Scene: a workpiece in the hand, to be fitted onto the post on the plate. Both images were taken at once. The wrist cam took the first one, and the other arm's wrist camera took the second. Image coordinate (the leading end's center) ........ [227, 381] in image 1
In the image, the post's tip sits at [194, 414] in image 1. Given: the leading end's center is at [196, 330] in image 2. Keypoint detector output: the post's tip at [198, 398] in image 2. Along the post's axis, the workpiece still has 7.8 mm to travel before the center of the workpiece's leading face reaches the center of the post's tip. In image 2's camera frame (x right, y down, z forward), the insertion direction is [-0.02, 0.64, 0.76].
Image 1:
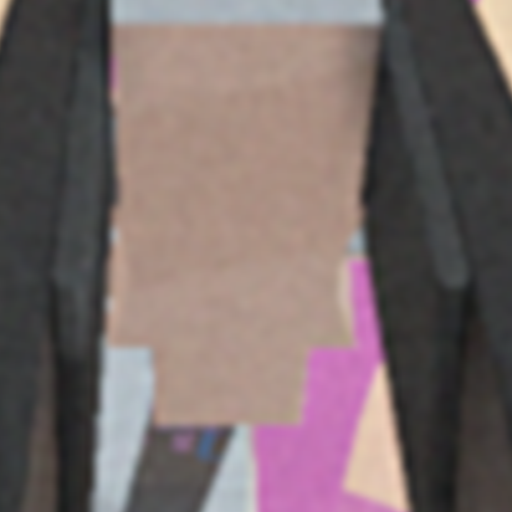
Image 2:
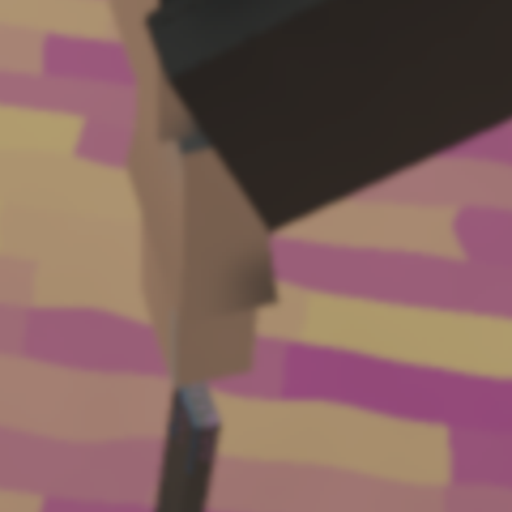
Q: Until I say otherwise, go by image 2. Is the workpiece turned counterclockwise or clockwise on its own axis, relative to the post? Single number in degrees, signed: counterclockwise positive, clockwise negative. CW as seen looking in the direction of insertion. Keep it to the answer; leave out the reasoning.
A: -0.3
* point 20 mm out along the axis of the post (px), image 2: [223, 253]
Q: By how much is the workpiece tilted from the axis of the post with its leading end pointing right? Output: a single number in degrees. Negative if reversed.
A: 4.5
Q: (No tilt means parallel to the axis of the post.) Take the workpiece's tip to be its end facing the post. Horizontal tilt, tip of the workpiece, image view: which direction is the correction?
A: Left
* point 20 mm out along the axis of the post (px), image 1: [220, 336]
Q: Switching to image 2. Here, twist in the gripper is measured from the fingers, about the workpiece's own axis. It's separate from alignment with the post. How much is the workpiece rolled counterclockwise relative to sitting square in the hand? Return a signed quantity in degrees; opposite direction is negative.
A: -0.3
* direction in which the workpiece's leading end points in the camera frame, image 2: [0.09, 0.54, 0.84]
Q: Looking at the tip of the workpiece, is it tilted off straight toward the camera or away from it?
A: Away
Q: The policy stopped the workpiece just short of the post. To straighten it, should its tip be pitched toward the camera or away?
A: Its tip should be pitched toward the camera.
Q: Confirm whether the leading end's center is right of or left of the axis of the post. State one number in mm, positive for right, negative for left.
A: -1.3
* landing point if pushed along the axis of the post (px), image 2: [187, 384]
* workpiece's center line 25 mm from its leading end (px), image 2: [201, 154]
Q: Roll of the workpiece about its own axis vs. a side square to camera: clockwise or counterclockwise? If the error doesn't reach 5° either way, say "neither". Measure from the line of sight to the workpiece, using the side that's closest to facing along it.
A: counterclockwise
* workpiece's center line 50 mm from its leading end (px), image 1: [241, 42]
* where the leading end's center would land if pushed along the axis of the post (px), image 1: [216, 409]
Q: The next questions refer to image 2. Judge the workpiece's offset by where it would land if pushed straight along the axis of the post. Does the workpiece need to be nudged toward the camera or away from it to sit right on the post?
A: Toward it
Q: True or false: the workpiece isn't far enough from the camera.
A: False
